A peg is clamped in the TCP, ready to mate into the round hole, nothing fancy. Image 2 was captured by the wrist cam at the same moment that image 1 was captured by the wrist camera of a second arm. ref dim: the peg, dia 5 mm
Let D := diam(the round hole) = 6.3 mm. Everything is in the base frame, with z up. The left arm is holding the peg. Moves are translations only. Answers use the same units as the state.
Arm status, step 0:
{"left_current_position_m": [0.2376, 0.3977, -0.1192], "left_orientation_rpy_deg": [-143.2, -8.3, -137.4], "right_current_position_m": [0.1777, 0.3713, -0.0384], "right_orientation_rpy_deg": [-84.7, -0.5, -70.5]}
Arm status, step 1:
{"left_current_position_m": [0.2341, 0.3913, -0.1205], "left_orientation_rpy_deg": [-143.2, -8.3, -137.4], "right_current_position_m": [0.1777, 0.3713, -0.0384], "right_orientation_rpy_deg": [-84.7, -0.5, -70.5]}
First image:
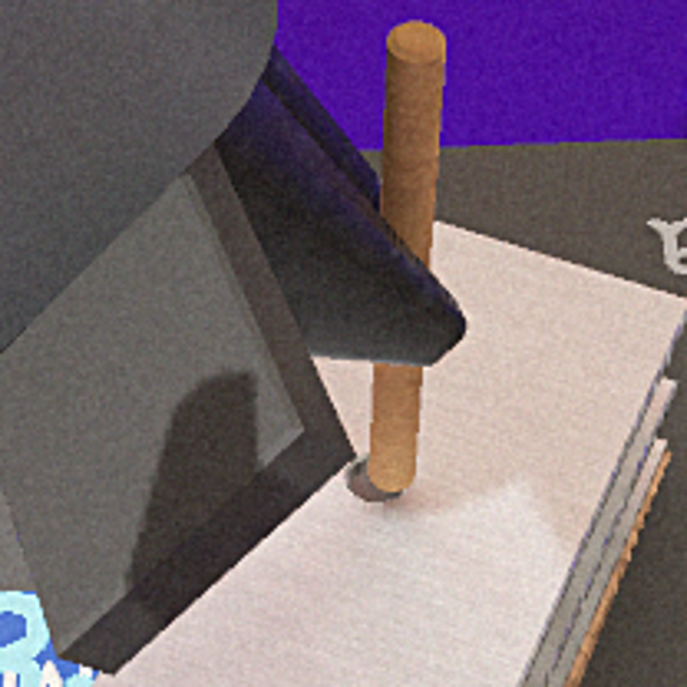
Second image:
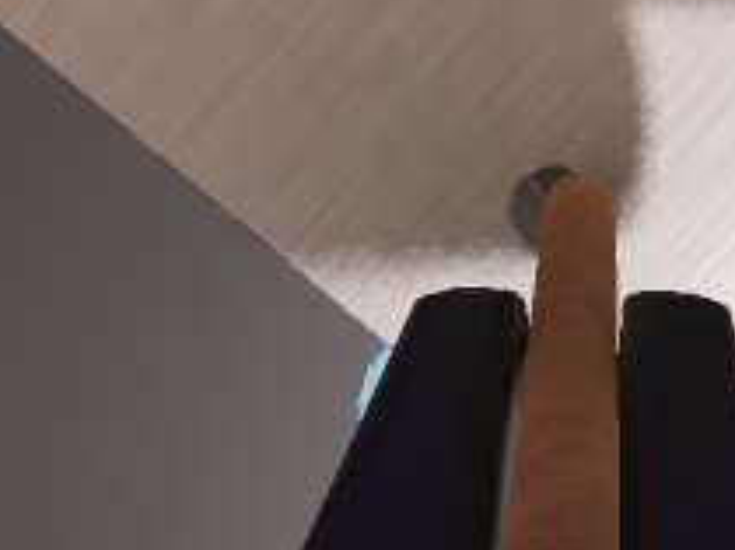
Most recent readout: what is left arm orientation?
[-143.2, -8.3, -137.4]

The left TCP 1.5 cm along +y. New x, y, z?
[0.2341, 0.4063, -0.1205]

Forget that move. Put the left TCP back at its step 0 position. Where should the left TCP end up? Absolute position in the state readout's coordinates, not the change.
[0.2376, 0.3977, -0.1192]
